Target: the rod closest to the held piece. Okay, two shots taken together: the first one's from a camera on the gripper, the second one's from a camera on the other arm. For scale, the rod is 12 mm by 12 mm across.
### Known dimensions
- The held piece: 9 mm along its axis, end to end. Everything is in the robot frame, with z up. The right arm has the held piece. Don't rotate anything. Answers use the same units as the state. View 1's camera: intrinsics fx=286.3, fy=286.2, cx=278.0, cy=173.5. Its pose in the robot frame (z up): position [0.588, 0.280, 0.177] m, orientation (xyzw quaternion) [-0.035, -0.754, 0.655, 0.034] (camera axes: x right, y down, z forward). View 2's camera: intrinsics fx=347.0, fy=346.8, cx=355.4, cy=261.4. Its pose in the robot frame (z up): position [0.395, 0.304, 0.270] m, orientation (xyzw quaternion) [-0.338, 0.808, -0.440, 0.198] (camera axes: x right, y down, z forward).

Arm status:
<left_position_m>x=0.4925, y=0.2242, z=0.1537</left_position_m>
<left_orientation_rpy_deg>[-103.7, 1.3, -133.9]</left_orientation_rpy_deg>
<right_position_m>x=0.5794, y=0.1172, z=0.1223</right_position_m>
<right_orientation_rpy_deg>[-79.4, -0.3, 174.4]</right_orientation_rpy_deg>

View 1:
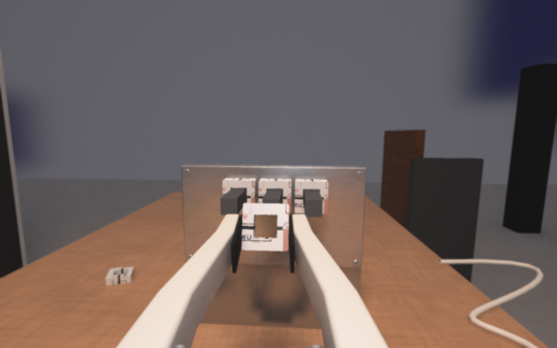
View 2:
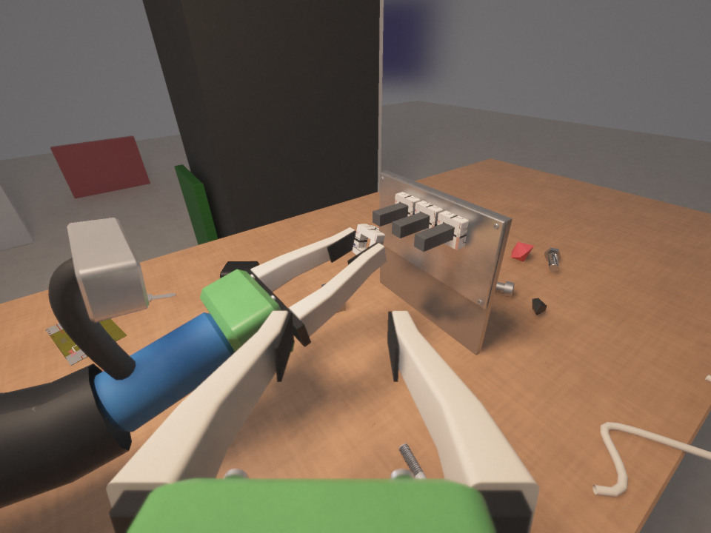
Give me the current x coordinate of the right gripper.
0.5794

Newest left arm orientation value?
[-103.7, 1.3, -133.9]
